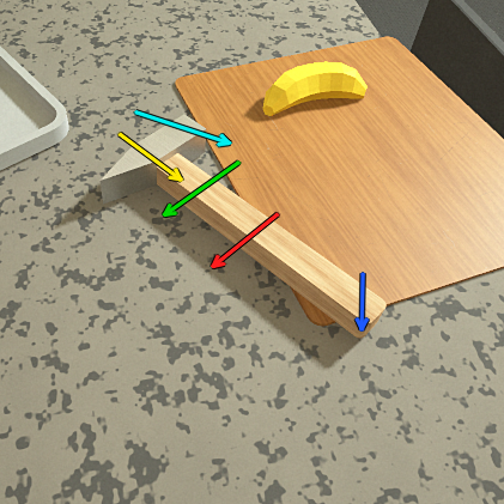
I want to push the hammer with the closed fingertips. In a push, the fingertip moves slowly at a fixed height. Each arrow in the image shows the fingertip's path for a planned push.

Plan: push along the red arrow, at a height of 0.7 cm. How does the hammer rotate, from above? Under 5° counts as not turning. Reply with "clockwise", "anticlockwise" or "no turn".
clockwise
